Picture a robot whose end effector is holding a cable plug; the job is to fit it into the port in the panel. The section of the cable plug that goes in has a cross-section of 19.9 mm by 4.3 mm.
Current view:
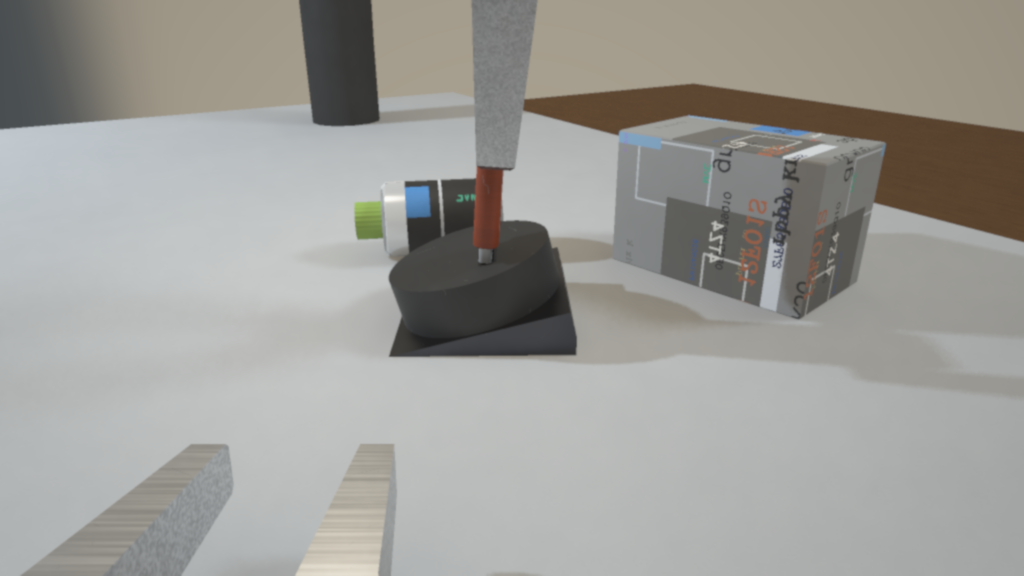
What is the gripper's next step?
Swing the cable plug's tail end 18° to the left and 5° away from the viewer, pivoting on its leading end. Shift the cable plug 1 mm away from the viewer. Then slide it straight in.
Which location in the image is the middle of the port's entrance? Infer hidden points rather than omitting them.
(487, 253)
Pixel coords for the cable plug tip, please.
(486, 252)
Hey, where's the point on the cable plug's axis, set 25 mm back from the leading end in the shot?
(489, 182)
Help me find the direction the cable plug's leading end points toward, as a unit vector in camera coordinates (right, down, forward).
[-0.06, 0.90, 0.43]
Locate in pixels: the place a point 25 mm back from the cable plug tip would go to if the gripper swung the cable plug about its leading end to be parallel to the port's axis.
(465, 184)
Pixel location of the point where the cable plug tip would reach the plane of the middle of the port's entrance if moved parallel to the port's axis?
(487, 255)
